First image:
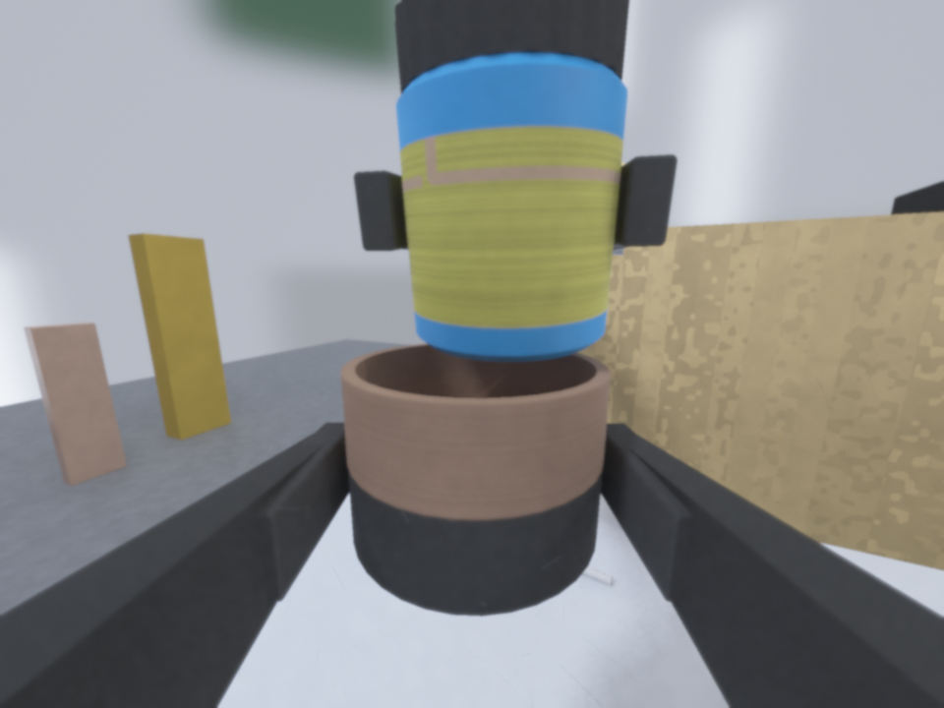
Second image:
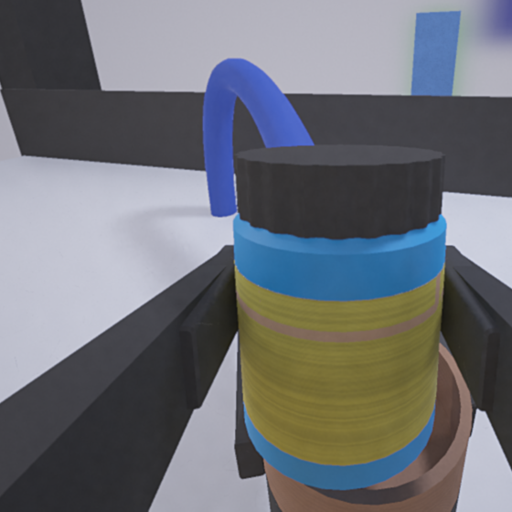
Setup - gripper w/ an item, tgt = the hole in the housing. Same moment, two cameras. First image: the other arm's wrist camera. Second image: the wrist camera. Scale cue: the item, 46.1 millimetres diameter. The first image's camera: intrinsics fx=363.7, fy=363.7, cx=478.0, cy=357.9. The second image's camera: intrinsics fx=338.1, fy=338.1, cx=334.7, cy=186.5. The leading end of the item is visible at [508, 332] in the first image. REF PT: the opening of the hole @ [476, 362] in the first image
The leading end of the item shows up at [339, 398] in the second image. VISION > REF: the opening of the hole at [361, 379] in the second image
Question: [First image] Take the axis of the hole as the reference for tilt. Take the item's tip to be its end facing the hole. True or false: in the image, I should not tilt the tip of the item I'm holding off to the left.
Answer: False
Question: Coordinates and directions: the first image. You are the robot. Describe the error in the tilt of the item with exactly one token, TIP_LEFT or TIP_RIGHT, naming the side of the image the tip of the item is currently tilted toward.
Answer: TIP_RIGHT
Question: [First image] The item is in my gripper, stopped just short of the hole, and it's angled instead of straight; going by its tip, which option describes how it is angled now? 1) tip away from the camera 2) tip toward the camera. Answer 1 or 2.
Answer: 1
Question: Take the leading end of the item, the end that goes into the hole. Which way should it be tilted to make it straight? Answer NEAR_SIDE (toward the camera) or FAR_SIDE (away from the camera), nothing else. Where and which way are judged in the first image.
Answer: NEAR_SIDE
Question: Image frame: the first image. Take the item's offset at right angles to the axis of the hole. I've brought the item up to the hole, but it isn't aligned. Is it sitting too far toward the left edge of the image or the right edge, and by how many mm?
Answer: The right edge, 8 mm
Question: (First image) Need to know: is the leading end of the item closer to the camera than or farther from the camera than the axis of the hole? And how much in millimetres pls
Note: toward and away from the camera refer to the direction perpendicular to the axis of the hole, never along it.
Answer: 10 mm farther
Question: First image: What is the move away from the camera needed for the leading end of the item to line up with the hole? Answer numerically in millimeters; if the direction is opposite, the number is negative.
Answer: -10
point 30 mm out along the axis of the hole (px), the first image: [476, 226]
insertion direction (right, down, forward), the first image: [-0.01, 0.98, 0.21]
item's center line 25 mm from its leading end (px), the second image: [339, 308]
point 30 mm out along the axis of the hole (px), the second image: [363, 292]
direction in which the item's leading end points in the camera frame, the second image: [0.00, 0.98, 0.20]
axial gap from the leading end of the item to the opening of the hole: 6 mm
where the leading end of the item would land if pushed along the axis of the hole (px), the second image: [339, 414]
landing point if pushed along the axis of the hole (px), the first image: [508, 354]
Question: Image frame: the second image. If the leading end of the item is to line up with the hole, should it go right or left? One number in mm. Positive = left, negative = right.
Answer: -6
